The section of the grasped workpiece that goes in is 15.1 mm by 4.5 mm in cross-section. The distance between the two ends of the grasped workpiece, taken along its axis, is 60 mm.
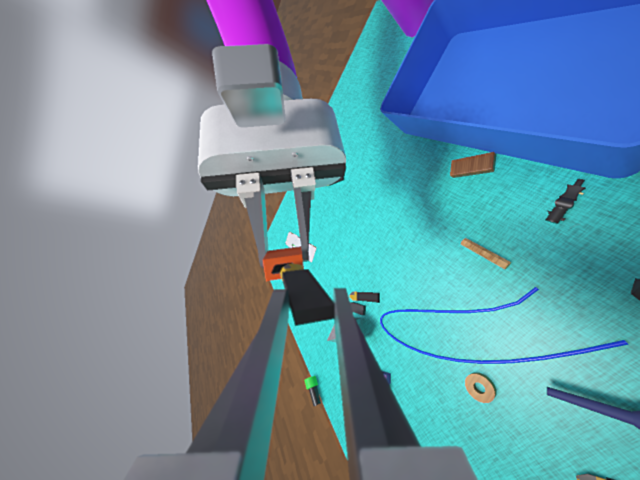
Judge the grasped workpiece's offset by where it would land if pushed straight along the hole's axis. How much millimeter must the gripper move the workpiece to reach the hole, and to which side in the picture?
3.8 mm to the left
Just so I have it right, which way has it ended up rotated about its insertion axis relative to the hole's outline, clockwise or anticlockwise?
Clockwise
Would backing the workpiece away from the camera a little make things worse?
No
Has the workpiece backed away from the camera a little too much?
No
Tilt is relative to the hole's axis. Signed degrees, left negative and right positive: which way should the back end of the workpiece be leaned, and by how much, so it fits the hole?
-10°
